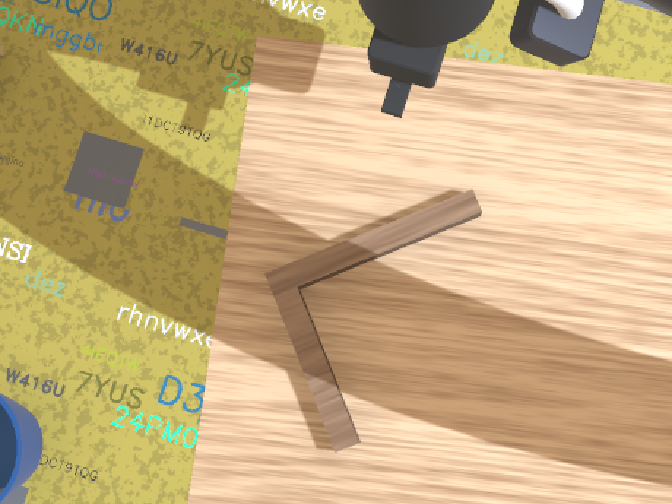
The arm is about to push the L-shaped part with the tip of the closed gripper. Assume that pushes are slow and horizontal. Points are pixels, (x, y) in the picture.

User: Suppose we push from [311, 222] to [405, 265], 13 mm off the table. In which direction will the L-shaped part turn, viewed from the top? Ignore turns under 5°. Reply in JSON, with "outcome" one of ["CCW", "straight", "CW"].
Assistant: {"outcome": "CW"}

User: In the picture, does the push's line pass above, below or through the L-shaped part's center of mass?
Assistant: Above it
